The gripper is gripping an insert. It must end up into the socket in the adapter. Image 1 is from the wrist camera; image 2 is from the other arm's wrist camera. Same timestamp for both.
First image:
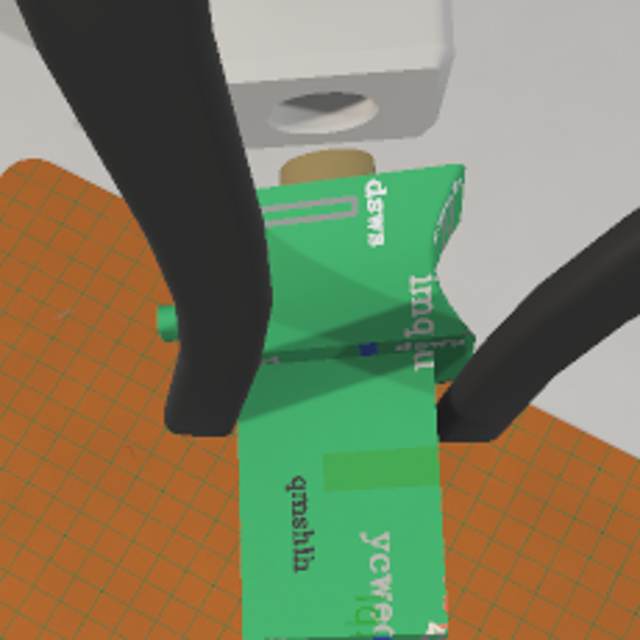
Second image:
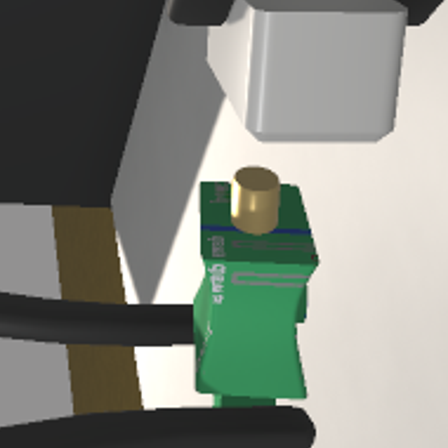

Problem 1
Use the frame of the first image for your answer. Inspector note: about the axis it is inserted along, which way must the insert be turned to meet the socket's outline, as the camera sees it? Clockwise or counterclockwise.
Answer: clockwise

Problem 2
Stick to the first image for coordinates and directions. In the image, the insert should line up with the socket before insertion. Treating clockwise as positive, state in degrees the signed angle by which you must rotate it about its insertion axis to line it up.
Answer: +7°

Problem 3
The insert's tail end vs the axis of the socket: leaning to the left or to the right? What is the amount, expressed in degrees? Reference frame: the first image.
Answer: 0 degrees

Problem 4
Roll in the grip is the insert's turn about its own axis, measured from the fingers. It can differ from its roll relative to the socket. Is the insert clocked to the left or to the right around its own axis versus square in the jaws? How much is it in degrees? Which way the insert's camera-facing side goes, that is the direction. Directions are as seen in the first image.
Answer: 16 degrees left

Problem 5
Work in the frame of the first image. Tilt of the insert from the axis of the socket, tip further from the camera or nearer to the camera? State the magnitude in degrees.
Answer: 0 degrees

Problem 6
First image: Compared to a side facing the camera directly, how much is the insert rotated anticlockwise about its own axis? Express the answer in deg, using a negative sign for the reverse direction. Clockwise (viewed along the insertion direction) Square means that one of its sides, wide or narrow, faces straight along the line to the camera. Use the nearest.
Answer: 2

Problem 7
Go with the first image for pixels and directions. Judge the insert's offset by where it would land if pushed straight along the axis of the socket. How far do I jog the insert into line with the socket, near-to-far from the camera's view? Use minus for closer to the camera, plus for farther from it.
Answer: +4.9 mm

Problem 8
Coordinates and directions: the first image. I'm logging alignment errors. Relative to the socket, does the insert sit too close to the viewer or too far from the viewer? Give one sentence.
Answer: It sits too close to the viewer.
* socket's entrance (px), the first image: (321, 113)
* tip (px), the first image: (326, 163)
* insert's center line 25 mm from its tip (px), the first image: (334, 374)
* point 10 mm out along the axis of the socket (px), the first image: (323, 192)
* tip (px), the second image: (256, 178)
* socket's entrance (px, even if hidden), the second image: (299, 112)
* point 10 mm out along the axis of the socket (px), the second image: (293, 184)
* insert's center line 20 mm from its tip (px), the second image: (247, 314)
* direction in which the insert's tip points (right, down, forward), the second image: [0.00, -0.94, -0.33]
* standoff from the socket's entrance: 0.0091 m
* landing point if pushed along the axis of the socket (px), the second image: (261, 112)
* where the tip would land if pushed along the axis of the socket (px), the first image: (323, 89)

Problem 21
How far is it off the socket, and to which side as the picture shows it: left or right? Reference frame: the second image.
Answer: 4.8 mm to the left

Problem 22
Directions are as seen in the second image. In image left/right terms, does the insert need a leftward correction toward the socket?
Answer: No
